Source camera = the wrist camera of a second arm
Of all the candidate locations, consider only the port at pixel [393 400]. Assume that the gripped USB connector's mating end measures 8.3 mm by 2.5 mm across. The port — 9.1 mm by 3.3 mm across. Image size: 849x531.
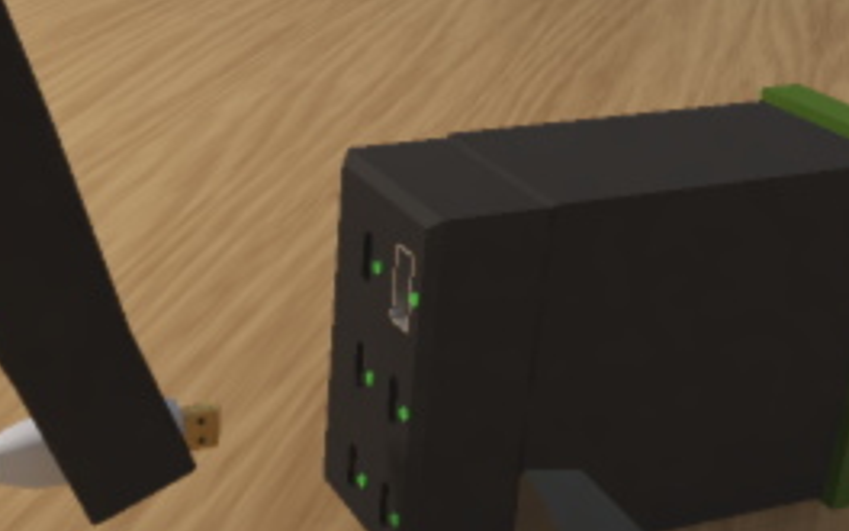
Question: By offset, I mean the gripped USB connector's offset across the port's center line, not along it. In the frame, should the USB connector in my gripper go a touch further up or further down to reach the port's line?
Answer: down

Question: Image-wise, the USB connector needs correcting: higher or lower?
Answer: Lower

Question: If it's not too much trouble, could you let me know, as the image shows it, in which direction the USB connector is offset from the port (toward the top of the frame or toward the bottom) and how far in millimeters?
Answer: Toward the top of the frame, 1 mm

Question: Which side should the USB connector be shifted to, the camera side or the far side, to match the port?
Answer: The camera side, 12 mm.
